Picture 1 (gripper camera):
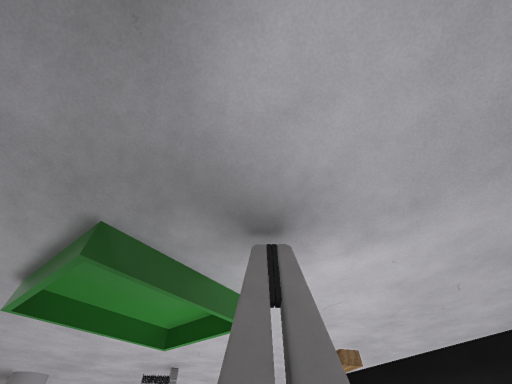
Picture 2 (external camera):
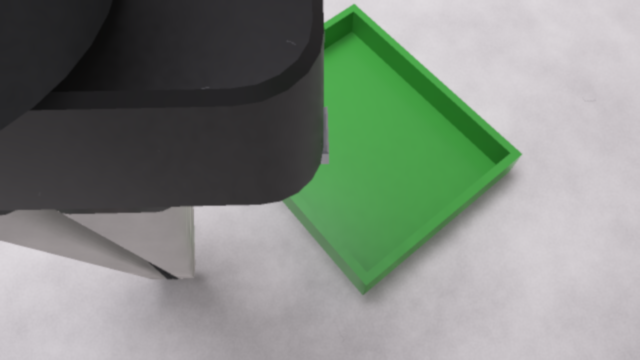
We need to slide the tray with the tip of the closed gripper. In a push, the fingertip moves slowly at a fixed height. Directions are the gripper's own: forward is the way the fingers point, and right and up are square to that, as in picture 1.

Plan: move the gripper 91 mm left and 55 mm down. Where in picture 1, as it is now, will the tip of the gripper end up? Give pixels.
(128, 295)

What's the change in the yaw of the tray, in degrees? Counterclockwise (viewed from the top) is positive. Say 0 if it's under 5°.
20

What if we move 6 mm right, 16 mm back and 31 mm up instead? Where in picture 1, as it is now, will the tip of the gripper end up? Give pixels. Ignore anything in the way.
(295, 235)
